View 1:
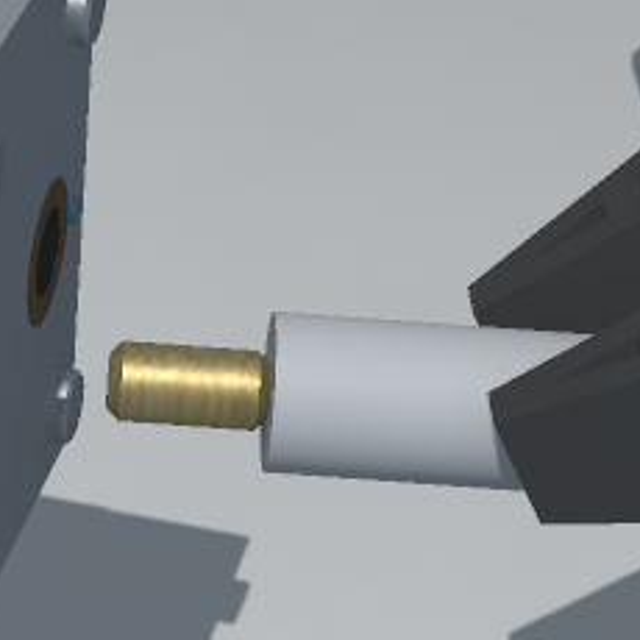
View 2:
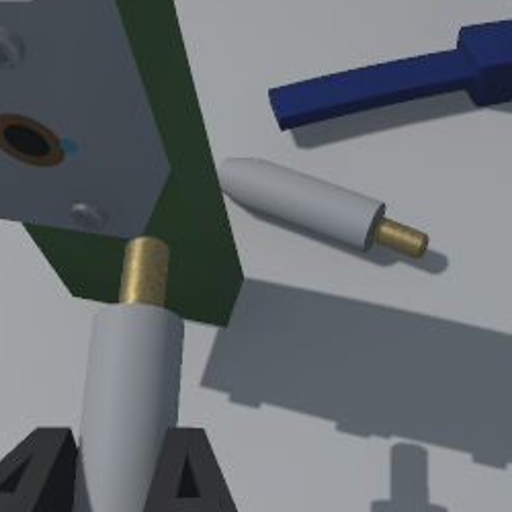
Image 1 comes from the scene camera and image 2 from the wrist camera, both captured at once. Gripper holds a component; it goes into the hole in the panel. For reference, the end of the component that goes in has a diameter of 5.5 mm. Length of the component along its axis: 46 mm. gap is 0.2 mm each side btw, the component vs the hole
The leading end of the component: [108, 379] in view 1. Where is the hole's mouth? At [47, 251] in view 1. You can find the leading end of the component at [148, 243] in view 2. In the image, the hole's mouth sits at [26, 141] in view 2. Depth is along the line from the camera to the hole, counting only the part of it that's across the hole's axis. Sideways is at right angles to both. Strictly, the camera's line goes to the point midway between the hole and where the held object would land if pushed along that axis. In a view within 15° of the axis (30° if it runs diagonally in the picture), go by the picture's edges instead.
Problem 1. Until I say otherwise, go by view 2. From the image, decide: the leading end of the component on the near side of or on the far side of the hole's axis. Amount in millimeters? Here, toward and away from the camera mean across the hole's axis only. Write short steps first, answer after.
View 2: tip at [148, 243], hole at [26, 141]
View 1: tip at [108, 379], hole at [47, 251]
Let g be the gap along the axis, d the offset away from view 2's camera, and s the offset to the right in view 2
s ≈ 18.8 mm
In view 2 it looks 4.1 mm out along the axis: 0.87 g + 0.49 d - 0.06 s = 4.1
In view 1 it looks 7.9 mm across the axis (down is positive): 1.0 d + 0.03 s = 7.9
Solving: g = 1.9 mm, d = 7.3 mm
So: Far side, 7.3 mm
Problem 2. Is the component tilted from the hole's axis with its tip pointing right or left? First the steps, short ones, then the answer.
Tip at [148, 243]
30 mm back along its center line: [124, 481]
If it were straight, that would be at [63, 471]
The difference has a component of 56.9 px right
At about 8.79 px/mm, that's 56.9 / 8.79 = 6.5 mm
Its tail end leans asin(6.5 / 30) = 13° that way, so its tip points left
So: Left
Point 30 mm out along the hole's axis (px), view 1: [516, 334]
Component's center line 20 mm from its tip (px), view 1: [399, 401]
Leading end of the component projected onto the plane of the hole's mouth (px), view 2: [153, 231]
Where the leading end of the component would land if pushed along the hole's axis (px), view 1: [82, 375]
